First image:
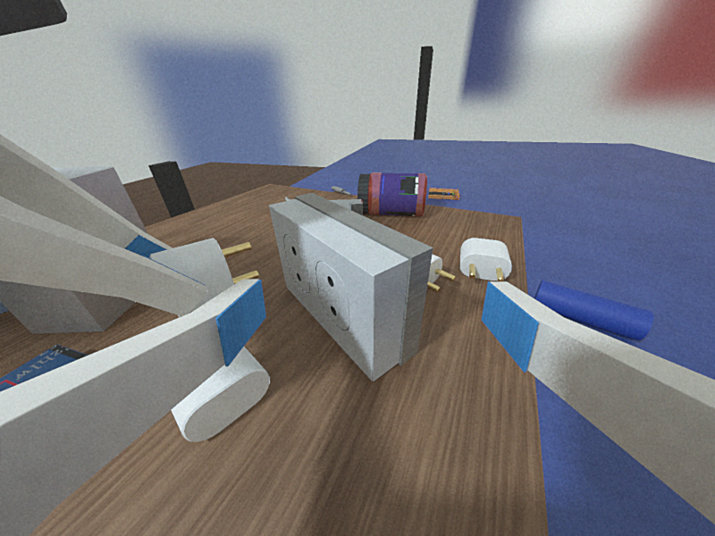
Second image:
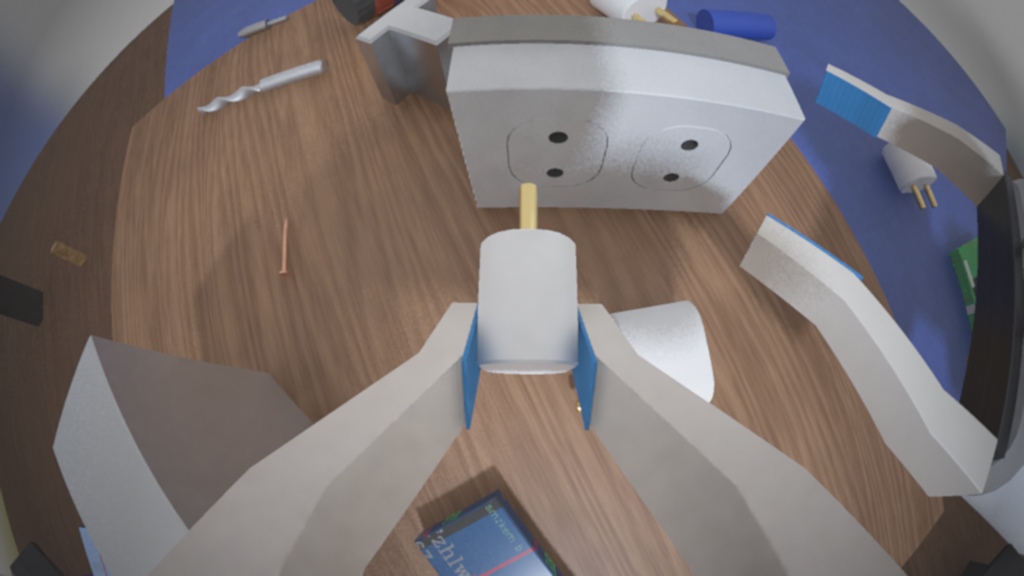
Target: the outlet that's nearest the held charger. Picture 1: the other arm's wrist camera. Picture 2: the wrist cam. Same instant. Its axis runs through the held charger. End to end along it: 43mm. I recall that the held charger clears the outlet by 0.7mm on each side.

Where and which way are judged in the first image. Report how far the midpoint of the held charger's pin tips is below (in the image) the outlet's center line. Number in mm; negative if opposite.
-11
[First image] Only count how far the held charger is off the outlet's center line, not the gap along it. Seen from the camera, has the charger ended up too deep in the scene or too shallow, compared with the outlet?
Too deep
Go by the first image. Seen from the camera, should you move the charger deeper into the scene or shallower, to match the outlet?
Shallower
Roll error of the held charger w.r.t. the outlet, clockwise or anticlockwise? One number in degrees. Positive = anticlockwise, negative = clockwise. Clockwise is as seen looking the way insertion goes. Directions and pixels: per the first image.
-2
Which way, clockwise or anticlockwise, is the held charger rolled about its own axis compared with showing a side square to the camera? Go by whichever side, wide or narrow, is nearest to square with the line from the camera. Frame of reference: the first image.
clockwise
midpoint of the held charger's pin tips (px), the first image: (254, 259)
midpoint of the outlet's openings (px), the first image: (296, 264)
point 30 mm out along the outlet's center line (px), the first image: (246, 282)
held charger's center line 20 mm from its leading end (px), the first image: (217, 272)
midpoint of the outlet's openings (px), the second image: (556, 156)
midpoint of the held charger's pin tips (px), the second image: (527, 204)
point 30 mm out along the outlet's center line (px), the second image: (559, 245)
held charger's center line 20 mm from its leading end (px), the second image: (527, 275)
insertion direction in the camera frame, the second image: [0.02, -0.96, 0.28]
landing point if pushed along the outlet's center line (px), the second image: (527, 142)
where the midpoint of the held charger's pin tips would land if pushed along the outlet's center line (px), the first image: (288, 248)
